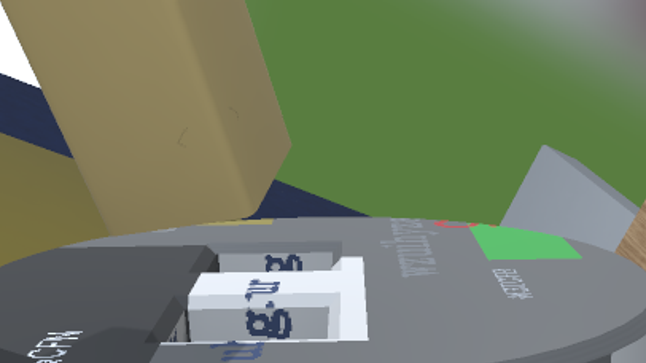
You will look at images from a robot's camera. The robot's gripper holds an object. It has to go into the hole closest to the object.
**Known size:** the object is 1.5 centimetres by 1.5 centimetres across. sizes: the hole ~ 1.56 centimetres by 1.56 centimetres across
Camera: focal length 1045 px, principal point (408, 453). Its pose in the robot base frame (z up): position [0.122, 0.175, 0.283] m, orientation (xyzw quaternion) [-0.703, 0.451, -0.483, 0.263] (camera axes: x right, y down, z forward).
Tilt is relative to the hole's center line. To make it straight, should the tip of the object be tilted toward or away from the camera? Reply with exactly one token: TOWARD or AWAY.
TOWARD

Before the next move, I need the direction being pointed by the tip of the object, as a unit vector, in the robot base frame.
[0.32, -0.59, -0.74]

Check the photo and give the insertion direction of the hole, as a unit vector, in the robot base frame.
[0.00, -0.45, -0.89]

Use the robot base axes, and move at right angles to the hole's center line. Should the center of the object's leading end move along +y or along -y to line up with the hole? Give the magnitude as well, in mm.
-y, 3.3 mm

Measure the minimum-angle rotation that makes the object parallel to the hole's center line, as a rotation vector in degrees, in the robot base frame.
[11, 17, -9]

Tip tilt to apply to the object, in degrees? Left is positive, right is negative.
+16°

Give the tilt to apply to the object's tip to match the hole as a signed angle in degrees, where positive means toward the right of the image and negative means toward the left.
-16°

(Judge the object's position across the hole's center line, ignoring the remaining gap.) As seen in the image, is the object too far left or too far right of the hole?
Too far left

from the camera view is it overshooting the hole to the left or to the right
to the left

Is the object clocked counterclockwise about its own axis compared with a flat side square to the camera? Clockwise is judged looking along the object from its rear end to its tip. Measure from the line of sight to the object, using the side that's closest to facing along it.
no

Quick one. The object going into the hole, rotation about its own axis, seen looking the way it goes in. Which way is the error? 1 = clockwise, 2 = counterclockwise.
1

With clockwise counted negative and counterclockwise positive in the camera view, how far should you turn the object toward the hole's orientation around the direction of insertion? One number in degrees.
+15°
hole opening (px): (250, 315)
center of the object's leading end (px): (203, 187)
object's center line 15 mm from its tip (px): (142, 33)
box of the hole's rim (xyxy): [159, 295, 328, 338]
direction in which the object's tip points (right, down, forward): [0.23, 0.74, 0.63]
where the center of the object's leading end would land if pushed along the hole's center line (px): (213, 315)
